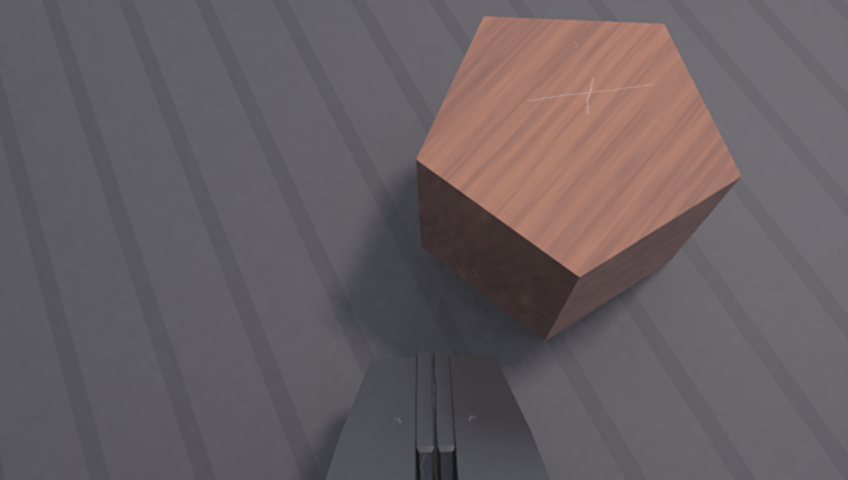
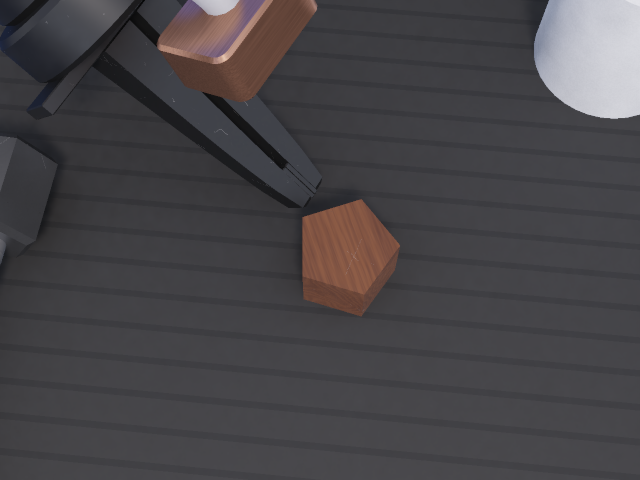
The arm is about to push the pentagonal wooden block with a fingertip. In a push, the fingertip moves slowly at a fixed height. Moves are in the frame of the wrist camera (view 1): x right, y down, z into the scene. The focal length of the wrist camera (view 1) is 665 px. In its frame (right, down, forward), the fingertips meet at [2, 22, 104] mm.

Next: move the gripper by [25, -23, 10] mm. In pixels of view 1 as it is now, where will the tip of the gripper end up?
[580, 238]

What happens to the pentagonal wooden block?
It slides, and turns counterclockwise by about 35° (seen from above).

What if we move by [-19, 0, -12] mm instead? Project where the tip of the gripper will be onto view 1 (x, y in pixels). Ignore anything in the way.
[293, 402]

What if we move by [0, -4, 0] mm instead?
[433, 360]
